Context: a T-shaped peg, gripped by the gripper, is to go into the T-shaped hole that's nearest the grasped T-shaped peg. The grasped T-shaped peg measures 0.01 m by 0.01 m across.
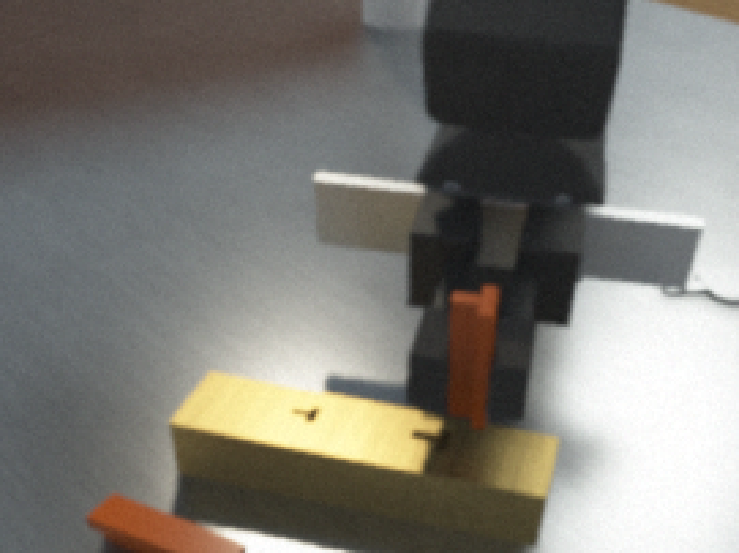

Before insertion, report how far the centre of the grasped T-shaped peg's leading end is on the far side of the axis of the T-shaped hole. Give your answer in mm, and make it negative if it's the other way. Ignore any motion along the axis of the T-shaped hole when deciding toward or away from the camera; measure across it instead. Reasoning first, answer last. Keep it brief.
Leading end at (468,413), T-shaped hole at (431,437)
Gap along the axis ≈ 7.0 mm
Pushed straight in, it lands at (466,434)
Its miss has a component of 6.1 px away from the camera
Scale that way ≈ 2.28 px/mm
Offset = 6.1 / 2.28 = 2.7 mm
Answer: +2.7
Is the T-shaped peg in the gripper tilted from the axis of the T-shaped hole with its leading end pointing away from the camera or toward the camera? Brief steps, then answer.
If it were straight, the T-shaped peg would be seen about 54° from end-on
It's seen about 42° from end-on
Its rear end leans 54 - 42 = 12° toward the camera, so its leading end points away from the camera
Answer: Away
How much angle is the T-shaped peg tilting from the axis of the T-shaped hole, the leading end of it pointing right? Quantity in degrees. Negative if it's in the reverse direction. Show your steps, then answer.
Leading end at (468,413)
30 mm back along its center line: (472,328)
If it were straight, that would be at (478,312)
The difference has a component of 5.4 px left
At about 4.21 px/mm, that's 5.4 / 4.21 = 1.3 mm
Its rear end leans asin(1.3 / 30) = 2° that way, so its leading end points right
Answer: +2
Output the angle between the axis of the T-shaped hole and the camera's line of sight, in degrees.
53°
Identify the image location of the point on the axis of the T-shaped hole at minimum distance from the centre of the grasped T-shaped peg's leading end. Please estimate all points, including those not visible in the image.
(432,416)
